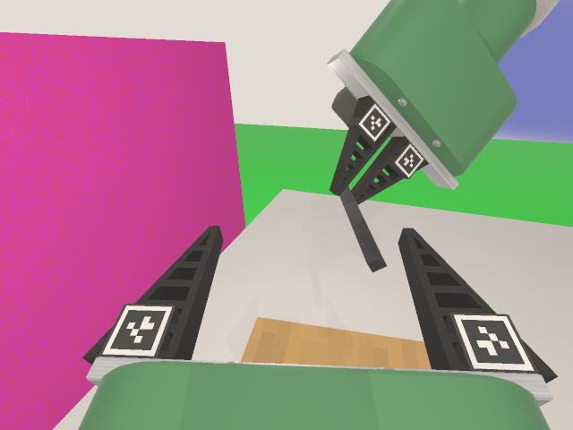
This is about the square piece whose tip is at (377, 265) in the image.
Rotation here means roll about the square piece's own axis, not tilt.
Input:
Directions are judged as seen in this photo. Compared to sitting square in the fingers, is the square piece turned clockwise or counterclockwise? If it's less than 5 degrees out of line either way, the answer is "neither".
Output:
clockwise
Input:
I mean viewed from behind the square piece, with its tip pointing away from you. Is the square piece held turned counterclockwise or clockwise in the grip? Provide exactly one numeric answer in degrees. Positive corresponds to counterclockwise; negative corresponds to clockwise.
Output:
16.1
